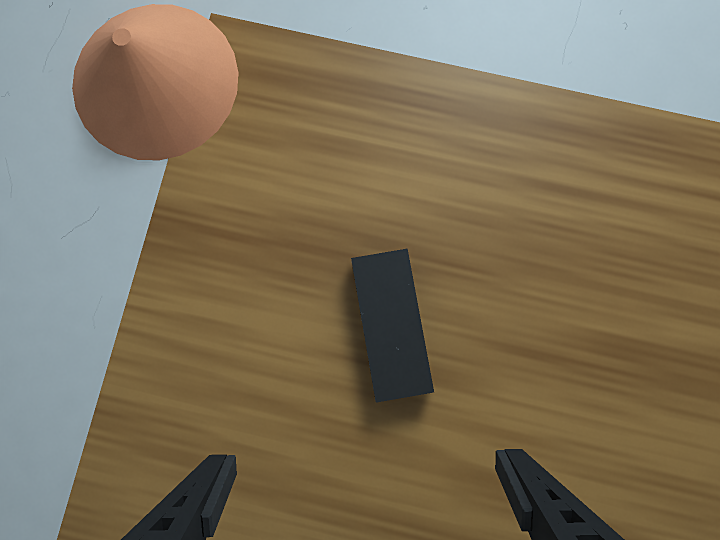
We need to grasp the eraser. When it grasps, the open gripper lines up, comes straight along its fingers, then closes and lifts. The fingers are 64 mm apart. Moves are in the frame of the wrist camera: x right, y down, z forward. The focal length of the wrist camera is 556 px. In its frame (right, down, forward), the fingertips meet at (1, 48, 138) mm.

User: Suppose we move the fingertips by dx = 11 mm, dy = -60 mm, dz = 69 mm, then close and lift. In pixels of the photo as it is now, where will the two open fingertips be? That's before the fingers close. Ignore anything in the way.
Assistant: (306, 239) and (478, 235)

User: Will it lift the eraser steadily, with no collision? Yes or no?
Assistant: No

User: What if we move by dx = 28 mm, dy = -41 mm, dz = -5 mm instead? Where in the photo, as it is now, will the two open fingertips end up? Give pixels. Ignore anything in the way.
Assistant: (351, 298) and (619, 293)

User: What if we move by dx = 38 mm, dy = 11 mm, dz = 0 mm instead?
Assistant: (389, 507) and (648, 502)

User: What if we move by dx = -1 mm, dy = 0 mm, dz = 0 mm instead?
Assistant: (231, 464) and (489, 459)
